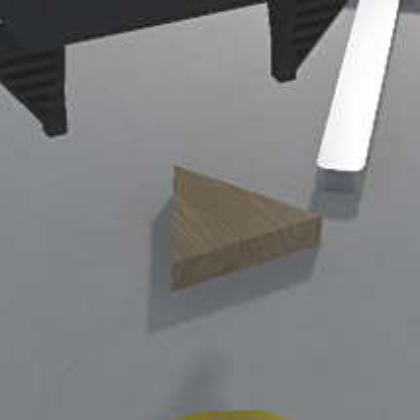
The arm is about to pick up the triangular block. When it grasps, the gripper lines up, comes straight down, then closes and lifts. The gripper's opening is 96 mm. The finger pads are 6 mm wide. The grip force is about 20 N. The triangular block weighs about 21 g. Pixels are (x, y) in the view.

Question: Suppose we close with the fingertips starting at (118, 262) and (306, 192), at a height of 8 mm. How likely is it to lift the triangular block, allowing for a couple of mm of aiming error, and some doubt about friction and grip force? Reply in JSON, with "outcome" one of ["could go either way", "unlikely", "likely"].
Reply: {"outcome": "could go either way"}
